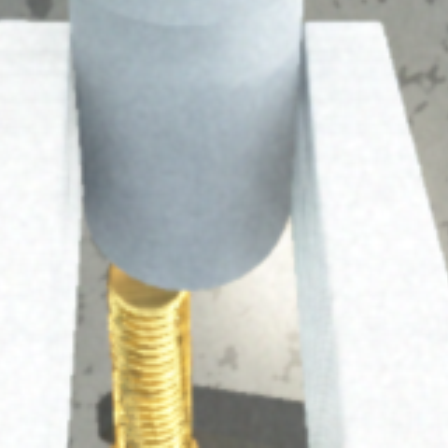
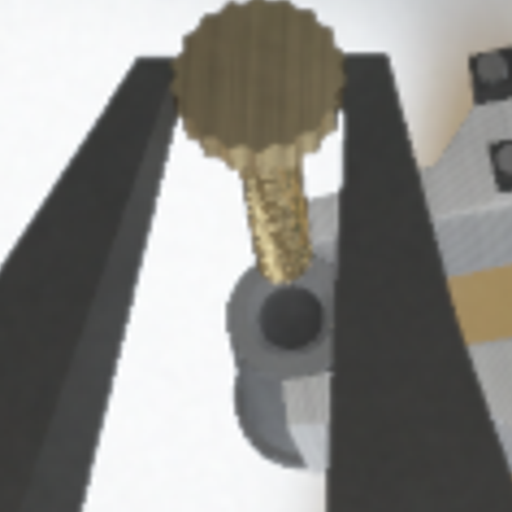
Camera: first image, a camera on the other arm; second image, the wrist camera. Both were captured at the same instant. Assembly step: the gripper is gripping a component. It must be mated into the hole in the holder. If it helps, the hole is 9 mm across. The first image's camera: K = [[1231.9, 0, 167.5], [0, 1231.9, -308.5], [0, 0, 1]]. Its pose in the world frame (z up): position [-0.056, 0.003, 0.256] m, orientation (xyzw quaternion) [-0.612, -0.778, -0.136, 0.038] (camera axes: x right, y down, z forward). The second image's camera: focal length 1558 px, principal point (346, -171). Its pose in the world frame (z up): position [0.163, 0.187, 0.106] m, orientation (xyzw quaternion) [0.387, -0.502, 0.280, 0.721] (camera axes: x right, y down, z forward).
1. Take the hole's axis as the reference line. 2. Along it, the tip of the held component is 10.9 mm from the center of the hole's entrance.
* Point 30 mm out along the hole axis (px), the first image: (188, 390)
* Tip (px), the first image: (148, 273)
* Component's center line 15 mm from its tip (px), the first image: (151, 366)
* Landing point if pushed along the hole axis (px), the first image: (145, 197)
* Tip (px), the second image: (283, 255)
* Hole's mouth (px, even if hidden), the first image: (186, 197)
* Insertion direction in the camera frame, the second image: [0.02, 0.61, 0.79]

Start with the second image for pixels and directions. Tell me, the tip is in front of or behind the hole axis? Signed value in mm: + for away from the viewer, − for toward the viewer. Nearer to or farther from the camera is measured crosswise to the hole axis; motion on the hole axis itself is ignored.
4

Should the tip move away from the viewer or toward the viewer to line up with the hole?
Toward
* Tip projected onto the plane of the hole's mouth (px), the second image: (287, 287)
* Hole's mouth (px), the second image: (290, 312)
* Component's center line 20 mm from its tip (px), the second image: (274, 190)
